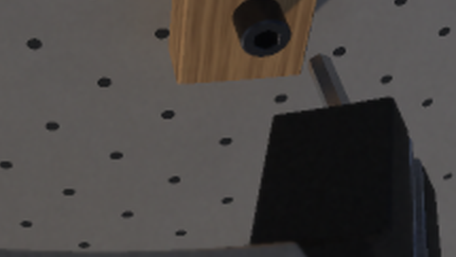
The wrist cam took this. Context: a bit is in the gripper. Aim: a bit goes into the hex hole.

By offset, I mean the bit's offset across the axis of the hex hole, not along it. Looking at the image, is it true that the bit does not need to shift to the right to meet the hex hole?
Yes
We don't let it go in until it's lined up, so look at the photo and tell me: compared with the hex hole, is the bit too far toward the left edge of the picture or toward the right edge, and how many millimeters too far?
Toward the right edge, 6 mm
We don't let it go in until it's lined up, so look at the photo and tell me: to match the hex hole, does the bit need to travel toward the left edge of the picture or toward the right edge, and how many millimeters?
Toward the left edge, 6 mm
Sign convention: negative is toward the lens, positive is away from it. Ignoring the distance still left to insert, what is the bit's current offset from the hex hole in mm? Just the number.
8
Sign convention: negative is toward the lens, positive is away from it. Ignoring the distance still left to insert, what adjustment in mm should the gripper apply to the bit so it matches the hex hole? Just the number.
-8
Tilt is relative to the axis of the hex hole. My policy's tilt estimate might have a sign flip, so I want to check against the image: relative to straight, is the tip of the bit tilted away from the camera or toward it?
The tip is tilted away from the camera.
